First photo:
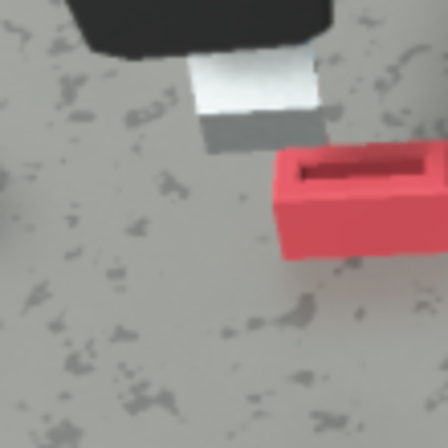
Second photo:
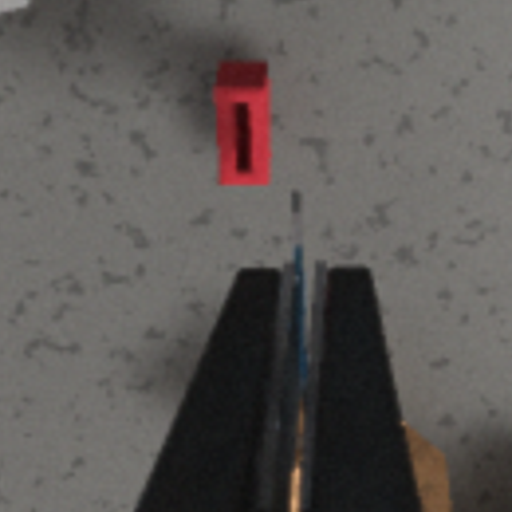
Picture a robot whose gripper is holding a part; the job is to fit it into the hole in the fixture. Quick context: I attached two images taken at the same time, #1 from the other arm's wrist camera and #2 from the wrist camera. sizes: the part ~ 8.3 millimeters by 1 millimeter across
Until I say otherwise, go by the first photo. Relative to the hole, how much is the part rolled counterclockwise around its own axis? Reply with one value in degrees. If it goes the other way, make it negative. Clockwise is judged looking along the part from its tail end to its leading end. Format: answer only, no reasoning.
2
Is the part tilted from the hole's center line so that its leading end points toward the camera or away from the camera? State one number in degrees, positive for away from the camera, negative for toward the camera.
3
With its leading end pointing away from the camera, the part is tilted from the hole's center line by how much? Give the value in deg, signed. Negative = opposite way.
3
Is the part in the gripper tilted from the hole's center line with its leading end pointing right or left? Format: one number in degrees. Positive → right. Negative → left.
0
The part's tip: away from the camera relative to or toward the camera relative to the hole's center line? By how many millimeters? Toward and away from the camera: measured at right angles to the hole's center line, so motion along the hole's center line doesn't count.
Toward, 5.2 mm
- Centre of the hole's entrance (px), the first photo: (362, 166)
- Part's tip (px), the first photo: (267, 145)
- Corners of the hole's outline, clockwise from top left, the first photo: (301, 161), (425, 155), (424, 171), (299, 177)
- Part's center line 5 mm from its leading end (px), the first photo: (257, 95)
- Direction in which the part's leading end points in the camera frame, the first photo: [0.09, 0.63, 0.77]
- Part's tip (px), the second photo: (297, 223)
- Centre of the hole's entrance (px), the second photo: (242, 139)
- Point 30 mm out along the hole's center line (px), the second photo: (220, 316)
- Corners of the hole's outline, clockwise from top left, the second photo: (233, 104), (248, 104), (250, 173), (236, 173)
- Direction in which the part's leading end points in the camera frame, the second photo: [-0.09, -0.44, 0.89]
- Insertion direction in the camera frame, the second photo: [-0.04, -0.45, 0.89]
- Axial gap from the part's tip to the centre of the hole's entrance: 8.5 mm
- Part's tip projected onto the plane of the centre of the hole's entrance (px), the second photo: (299, 178)
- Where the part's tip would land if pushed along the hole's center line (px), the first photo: (283, 232)
